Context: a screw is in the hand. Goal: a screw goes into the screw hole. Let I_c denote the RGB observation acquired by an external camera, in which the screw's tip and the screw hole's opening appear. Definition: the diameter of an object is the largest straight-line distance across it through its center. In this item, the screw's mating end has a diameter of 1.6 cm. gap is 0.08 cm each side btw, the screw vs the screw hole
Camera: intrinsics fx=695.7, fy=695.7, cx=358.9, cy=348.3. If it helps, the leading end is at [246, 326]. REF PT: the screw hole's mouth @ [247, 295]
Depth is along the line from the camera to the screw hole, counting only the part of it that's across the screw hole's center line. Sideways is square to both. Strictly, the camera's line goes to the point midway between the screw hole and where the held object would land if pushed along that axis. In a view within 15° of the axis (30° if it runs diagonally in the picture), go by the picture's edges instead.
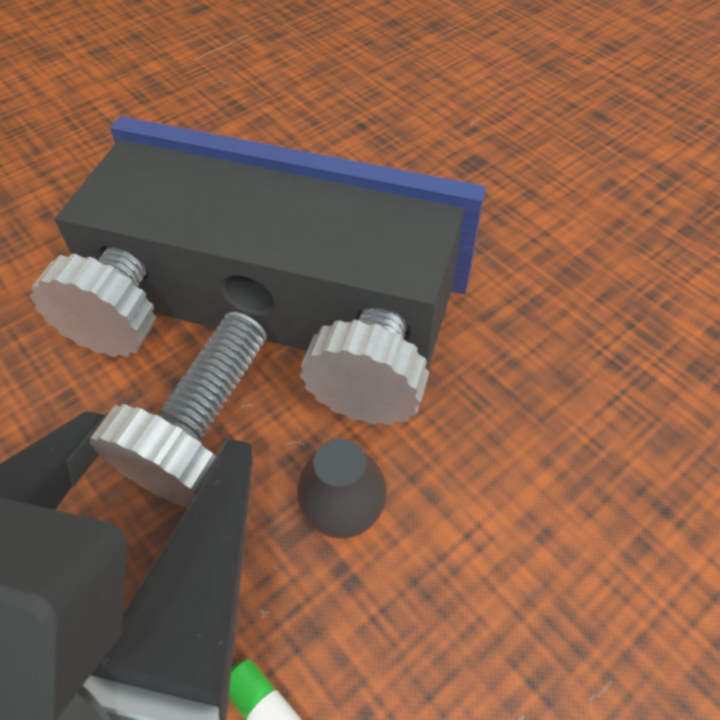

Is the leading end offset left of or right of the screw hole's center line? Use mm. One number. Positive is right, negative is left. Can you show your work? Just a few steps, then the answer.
Leading end at [246, 326], screw hole at [247, 295]
Gap along the axis ≈ 11.0 mm
Pushed straight in, it lands at [259, 302]
Its miss has a component of 13.1 px right
Scale that way ≈ 2.99 px/mm
Offset = 13.1 / 2.99 = 4.4 mm
Answer: +4.4
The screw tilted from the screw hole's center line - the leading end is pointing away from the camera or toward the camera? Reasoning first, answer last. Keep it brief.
If it were straight, the screw would be seen about 58° from end-on
It's seen about 64° from end-on
Its tail end leans 64 - 58 = 6° away from the camera, so its leading end points toward the camera
Answer: toward
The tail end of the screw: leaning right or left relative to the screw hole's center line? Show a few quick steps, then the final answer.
Leading end at [246, 326]
50 mm back along its center line: [161, 453]
If it were straight, that would be at [180, 456]
The difference has a component of 18.3 px left
At about 3.46 px/mm, that's 18.3 / 3.46 = 5.3 mm
Its tail end leans asin(5.3 / 50) = 6° that way, so its leading end points right
Answer: left
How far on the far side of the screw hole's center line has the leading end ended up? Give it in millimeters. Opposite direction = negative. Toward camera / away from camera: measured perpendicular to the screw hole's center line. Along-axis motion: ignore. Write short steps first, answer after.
Leading end at [246, 326], screw hole at [247, 295]
Gap along the axis ≈ 11.0 mm
Pushed straight in, it lands at [259, 302]
Its miss has a component of 0.6 px away from the camera
Scale that way ≈ 1.68 px/mm
Offset = 0.6 / 1.68 = 0.4 mm
Answer: +0.4
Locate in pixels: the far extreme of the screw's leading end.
[242, 334]
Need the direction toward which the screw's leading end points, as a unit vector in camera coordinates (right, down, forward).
[0.43, -0.77, 0.48]
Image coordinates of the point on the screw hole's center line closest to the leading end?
[234, 320]
